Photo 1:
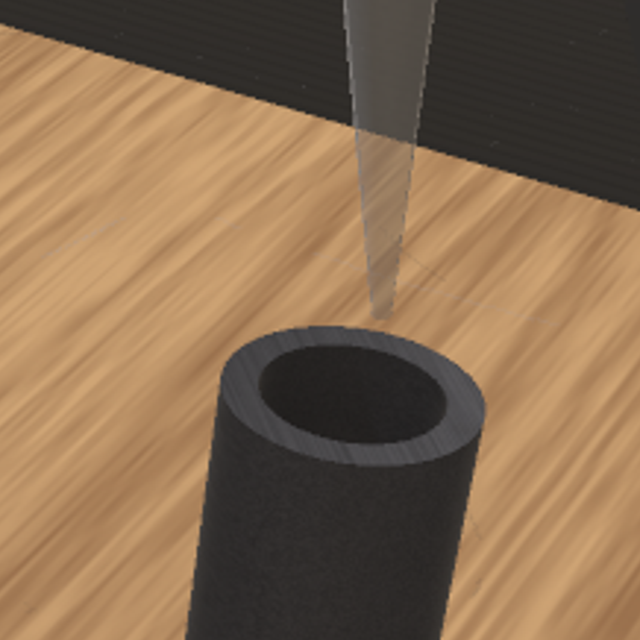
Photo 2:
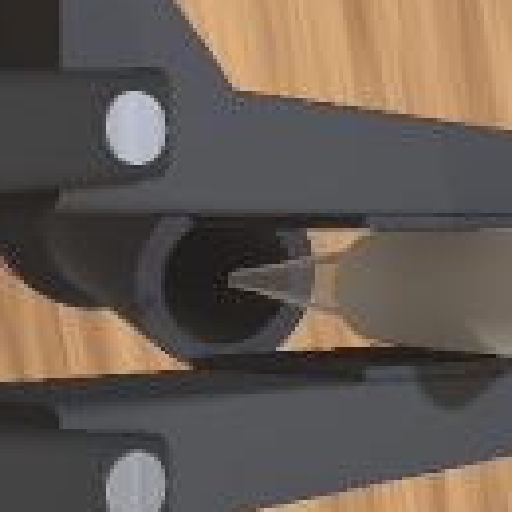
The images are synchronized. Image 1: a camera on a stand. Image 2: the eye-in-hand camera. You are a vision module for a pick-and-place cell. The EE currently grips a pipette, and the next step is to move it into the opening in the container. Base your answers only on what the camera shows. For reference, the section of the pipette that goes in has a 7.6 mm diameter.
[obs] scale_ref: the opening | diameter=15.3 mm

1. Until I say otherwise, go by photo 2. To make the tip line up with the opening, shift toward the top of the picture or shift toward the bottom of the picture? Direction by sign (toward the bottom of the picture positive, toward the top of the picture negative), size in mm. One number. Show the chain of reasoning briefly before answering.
Tip at [234, 278], opening at [227, 279]
Gap along the axis ≈ 9.6 mm
Pushed straight in, it lands at [203, 259]
Its miss has a component of 22.8 px toward the top of the picture
Scale that way ≈ 8.62 px/mm
Offset = 22.8 / 8.62 = 2.6 mm
Answer: 2.6
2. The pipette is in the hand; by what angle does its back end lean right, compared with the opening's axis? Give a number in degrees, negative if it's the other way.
1
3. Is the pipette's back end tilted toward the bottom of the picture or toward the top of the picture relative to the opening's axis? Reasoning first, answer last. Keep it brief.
Tip at [234, 278]
50 mm back along its center line: [455, 289]
If it were straight, that would be at [451, 413]
The difference has a component of 118.8 px toward the top of the picture
At about 11.42 px/mm, that's 118.8 / 11.42 = 10.4 mm
Its back end leans asin(10.4 / 50) = 12° that way, so its tip points toward the bottom of the picture
Answer: up
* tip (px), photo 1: [381, 314]
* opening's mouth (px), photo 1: [352, 393]
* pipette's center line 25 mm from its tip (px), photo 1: [388, 43]
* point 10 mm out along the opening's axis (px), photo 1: [370, 285]
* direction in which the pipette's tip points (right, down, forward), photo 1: [0.10, 0.70, 0.70]
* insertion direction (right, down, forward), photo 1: [-0.05, 0.80, 0.59]
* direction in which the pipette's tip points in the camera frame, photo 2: [-0.49, 0.00, 0.87]
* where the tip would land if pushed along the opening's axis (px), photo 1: [363, 418]
